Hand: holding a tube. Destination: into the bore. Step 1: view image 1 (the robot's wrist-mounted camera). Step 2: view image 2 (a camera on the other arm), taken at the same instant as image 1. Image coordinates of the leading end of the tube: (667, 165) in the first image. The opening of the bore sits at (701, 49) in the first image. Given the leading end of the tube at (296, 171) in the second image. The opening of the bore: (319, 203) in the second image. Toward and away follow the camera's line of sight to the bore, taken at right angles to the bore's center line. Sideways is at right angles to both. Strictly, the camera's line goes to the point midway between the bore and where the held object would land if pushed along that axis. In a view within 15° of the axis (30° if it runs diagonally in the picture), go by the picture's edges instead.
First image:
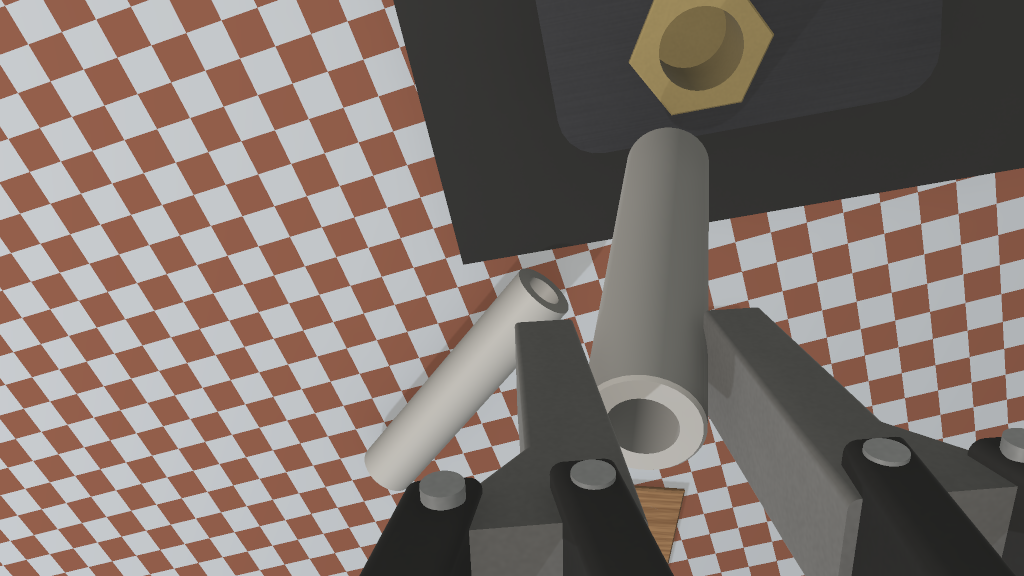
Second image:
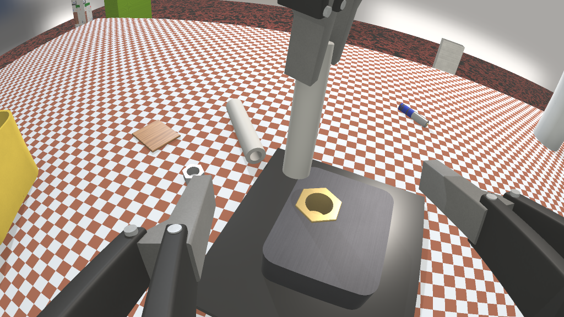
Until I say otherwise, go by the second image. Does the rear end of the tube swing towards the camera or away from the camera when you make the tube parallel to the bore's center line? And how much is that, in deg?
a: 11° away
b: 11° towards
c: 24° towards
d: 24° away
b

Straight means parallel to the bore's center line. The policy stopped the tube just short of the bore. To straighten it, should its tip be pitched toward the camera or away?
Its tip should be pitched away from the camera.

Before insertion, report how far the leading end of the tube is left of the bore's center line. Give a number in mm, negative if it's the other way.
19.4

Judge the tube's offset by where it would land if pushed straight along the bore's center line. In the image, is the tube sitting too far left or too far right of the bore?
Left

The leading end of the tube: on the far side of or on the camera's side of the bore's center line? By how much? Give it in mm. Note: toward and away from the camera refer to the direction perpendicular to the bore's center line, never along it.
Far side, 14.2 mm

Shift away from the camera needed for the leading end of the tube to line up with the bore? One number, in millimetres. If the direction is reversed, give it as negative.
-14.2
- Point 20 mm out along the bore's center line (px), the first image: (719, 74)
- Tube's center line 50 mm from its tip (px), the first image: (655, 290)
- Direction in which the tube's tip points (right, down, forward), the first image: [0.19, -0.55, 0.81]
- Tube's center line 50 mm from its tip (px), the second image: (308, 98)
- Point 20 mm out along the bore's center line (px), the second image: (325, 181)
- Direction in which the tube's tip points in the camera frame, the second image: [-0.12, 0.85, 0.50]
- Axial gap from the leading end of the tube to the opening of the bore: 9.6 mm
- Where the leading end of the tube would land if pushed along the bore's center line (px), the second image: (294, 181)
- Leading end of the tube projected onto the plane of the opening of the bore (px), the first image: (661, 150)
